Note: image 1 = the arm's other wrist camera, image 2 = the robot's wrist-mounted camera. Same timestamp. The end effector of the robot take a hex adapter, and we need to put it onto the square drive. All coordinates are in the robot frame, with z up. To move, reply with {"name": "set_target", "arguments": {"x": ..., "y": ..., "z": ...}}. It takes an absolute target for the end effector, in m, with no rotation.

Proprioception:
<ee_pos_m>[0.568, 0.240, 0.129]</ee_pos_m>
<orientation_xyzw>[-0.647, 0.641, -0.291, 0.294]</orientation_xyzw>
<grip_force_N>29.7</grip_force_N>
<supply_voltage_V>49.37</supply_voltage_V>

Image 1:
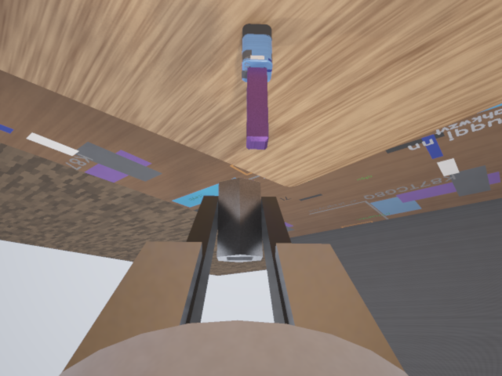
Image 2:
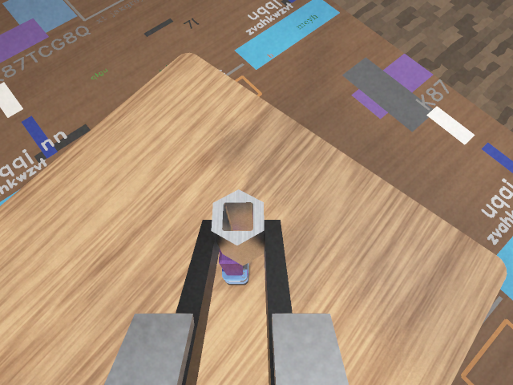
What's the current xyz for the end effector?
[0.568, 0.240, 0.129]
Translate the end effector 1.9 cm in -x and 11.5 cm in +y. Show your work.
Now at [0.568, 0.240, 0.129]
Move by [-0.019, 0.115, 0.000]
x: 0.568 - 0.019 = 0.549
y: 0.240 + 0.115 = 0.355
z: 0.129 + 0.000 = 0.129
=> {"name": "set_target", "arguments": {"x": 0.549, "y": 0.355, "z": 0.129}}
